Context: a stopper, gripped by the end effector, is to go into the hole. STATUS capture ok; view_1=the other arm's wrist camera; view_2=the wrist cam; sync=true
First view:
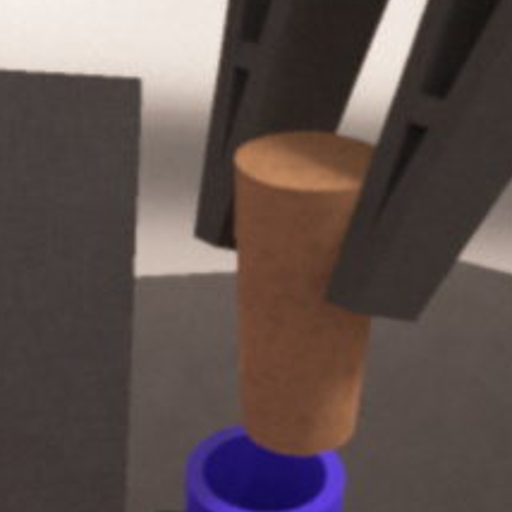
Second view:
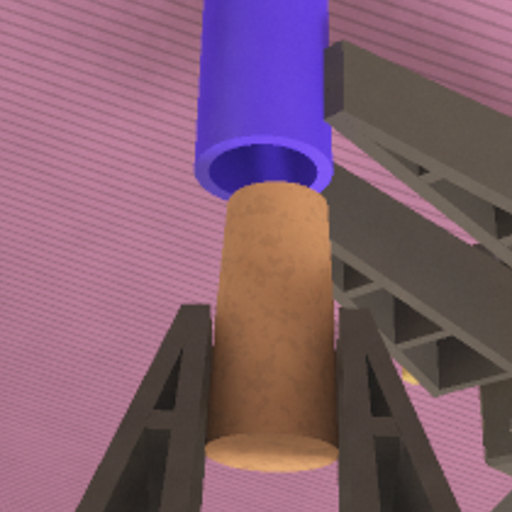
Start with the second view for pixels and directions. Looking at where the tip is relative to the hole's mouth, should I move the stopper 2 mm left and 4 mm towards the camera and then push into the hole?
Not yet. That move goes the wrong way. Shift the stopper 2 mm left and 4 mm away from the camera. Then slide it straight in.

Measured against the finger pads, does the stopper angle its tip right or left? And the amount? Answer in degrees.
0 degrees
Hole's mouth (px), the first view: (264, 471)
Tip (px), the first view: (297, 420)
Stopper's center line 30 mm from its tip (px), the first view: (309, 223)
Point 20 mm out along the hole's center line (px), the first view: (271, 353)
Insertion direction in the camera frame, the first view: [-0.03, 0.84, 0.54]
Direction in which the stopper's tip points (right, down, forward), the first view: [-0.02, 0.85, 0.53]
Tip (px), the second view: (277, 206)
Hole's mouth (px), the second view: (263, 173)
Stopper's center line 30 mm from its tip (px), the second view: (273, 393)
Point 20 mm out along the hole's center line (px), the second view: (261, 285)
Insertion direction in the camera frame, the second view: [0.02, -0.84, 0.54]
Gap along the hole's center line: 8 mm
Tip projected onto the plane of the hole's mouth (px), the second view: (277, 161)
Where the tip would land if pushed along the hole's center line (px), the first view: (294, 467)
